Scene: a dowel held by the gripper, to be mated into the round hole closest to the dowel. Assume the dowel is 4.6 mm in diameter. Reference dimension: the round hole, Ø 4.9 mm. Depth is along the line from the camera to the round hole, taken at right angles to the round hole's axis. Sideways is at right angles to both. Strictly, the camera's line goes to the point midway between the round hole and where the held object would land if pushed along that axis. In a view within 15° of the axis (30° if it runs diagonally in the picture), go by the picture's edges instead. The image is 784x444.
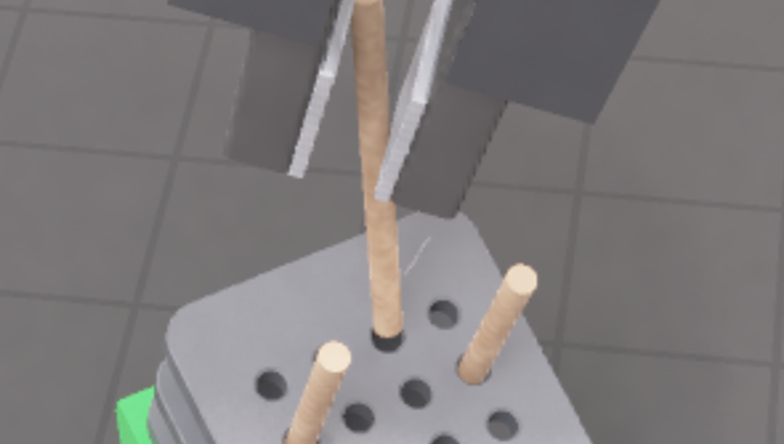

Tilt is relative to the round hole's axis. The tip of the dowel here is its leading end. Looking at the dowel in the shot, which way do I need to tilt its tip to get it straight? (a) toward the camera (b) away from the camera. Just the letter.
b

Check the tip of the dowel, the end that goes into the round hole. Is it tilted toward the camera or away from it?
Toward the camera

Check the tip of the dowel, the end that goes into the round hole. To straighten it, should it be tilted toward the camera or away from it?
Away from it

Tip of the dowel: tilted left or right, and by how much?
Right by 17°
